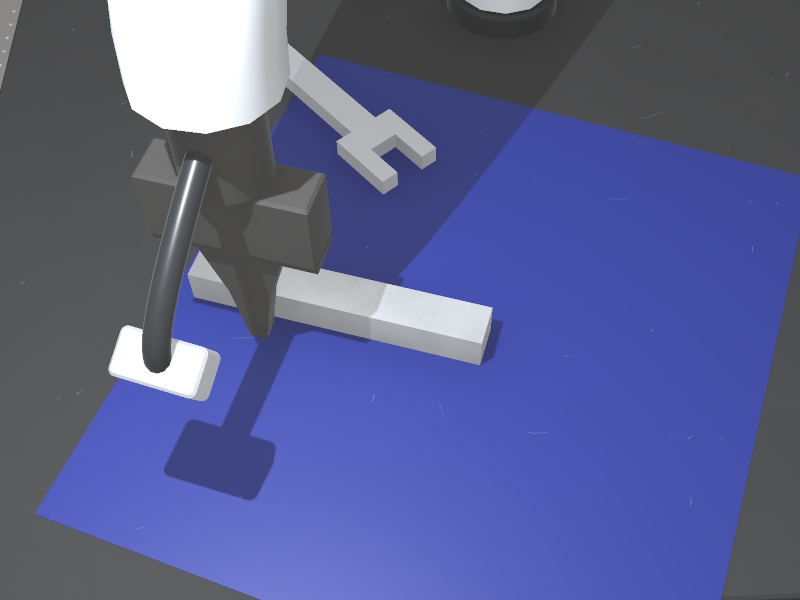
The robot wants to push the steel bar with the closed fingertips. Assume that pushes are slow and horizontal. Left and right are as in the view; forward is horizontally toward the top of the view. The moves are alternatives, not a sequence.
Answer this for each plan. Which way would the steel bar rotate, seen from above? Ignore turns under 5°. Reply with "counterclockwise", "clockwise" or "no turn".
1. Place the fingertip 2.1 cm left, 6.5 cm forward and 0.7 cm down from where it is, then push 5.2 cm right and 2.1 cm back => no turn
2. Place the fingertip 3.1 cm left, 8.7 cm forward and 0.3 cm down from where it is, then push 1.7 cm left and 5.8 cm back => counterclockwise
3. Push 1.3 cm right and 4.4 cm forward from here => clockwise
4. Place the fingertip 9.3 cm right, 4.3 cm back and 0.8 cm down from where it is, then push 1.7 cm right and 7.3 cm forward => counterclockwise
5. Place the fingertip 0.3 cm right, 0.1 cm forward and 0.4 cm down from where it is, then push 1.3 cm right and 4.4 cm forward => clockwise
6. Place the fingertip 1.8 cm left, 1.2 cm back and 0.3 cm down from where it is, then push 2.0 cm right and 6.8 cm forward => clockwise
